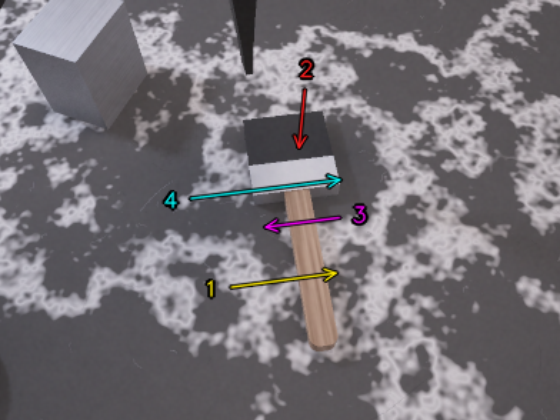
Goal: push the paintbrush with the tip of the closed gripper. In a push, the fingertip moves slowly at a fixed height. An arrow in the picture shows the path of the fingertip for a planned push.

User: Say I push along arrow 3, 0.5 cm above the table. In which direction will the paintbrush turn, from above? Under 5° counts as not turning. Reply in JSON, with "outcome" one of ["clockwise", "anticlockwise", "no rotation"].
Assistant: {"outcome": "clockwise"}
